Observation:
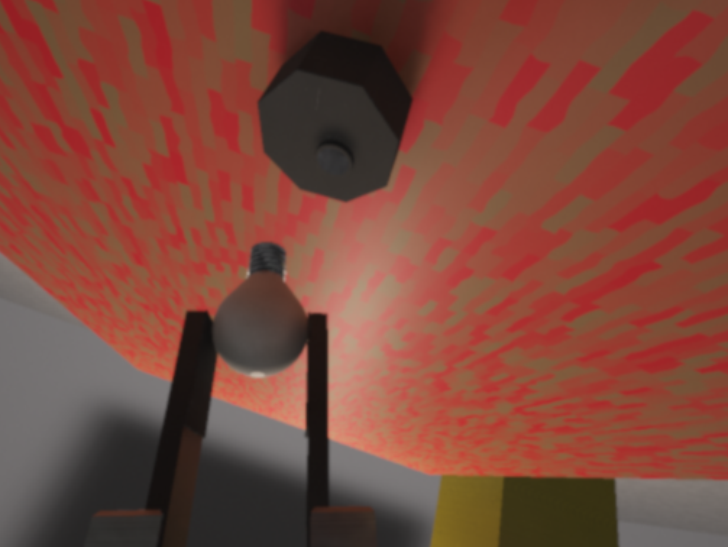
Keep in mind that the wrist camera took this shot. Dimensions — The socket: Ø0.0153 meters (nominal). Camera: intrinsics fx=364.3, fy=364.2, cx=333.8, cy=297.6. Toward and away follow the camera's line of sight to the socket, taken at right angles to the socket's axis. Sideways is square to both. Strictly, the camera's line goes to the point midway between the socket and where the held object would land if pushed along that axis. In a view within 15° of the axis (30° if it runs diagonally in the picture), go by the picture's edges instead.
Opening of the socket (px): [333, 162]
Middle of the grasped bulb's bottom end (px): [268, 251]
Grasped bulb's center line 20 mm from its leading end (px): [264, 297]
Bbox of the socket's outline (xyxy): [317, 148, 348, 175]
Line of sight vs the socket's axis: 43.7°

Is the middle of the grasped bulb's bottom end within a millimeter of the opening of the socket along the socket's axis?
No
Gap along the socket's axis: 6.1 cm
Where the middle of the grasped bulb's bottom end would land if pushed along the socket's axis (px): [319, 147]
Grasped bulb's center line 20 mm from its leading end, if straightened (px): [247, 295]

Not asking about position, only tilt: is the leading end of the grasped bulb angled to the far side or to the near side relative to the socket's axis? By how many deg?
Far side, 7.2°

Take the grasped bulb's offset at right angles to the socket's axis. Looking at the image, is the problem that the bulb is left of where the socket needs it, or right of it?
It's left of it.

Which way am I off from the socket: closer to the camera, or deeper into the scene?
Closer to the camera.

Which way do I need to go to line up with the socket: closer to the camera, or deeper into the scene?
Deeper into the scene.

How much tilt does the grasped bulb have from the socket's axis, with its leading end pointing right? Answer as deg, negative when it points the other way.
-16.6

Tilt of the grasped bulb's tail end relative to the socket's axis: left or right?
Right
